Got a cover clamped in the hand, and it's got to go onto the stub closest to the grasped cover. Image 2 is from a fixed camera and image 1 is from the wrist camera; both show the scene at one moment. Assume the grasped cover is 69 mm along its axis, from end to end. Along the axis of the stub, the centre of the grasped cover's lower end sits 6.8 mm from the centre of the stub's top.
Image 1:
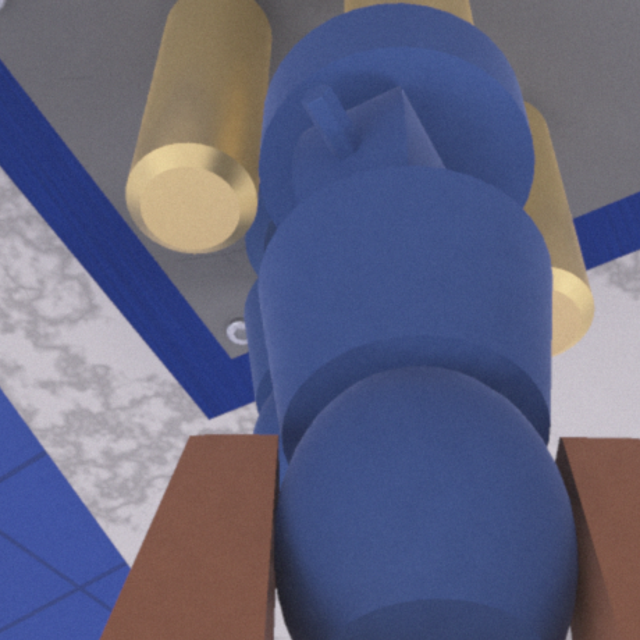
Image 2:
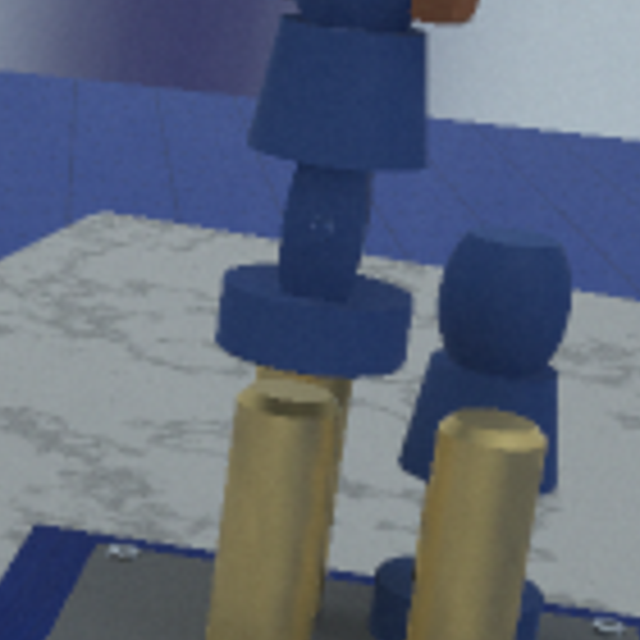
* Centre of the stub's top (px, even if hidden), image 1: (416, 105)
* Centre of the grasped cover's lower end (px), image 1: (392, 124)
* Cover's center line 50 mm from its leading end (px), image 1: (417, 458)
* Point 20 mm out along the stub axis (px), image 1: (426, 203)
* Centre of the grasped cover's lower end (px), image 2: (309, 352)
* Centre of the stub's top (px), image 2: (291, 390)
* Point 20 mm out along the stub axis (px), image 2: (309, 258)
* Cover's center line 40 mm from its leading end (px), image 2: (346, 79)
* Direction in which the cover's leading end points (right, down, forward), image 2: [-0.11, 0.96, 0.27]
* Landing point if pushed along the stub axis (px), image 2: (303, 396)
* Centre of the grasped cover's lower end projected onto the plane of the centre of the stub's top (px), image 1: (390, 94)

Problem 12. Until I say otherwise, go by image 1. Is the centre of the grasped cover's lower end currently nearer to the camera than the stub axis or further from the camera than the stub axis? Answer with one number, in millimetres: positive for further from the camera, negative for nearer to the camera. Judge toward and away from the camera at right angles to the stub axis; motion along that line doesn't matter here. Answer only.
-1.7

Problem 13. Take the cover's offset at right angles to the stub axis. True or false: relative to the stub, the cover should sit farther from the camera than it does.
True

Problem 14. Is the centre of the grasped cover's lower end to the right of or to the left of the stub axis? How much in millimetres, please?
Left, 2.8 mm
